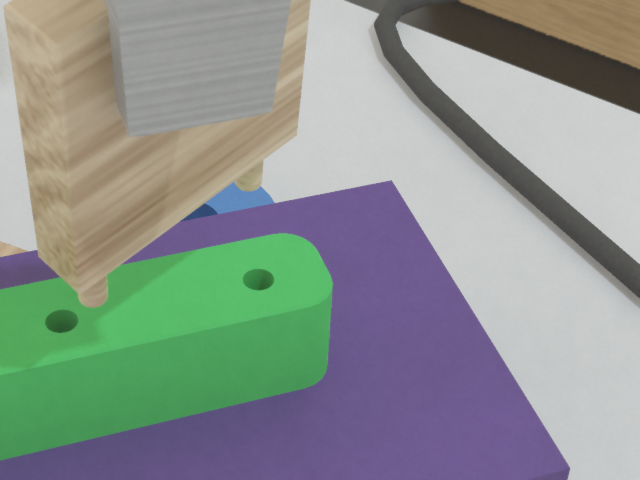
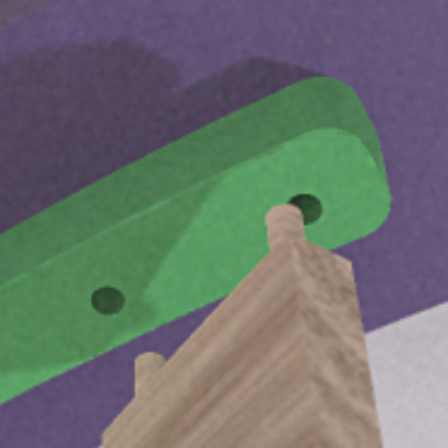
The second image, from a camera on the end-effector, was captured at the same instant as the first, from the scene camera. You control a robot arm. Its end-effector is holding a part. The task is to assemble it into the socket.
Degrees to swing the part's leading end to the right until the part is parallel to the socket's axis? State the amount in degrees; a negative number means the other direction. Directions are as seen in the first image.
1

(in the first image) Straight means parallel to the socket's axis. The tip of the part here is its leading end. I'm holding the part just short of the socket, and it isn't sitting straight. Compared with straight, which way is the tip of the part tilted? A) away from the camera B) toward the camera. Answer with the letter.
A

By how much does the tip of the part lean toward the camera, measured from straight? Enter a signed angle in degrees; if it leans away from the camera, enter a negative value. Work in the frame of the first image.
-12°

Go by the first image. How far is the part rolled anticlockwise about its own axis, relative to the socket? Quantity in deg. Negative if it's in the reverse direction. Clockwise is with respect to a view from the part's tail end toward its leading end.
27

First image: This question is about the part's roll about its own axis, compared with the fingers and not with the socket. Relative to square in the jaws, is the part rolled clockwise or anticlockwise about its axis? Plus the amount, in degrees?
Anticlockwise, 27°

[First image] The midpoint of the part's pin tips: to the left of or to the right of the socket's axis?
Right

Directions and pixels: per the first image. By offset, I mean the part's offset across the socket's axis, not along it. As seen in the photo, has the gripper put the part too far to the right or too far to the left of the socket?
It has put it too far to the right.

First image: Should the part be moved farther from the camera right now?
No
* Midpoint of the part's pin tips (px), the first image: [173, 238]
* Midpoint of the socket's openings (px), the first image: [162, 299]
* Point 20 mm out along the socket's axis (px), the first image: [157, 195]
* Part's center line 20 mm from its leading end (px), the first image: [172, 148]
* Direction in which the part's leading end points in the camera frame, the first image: [-0.08, 0.59, 0.80]
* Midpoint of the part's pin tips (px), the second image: [211, 290]
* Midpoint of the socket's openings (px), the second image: [202, 255]
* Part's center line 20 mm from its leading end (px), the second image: [219, 416]
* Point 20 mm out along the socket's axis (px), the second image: [195, 342]
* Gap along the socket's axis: 11 mm
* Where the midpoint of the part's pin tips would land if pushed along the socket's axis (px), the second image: [214, 245]
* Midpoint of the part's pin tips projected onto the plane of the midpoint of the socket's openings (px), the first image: [175, 294]
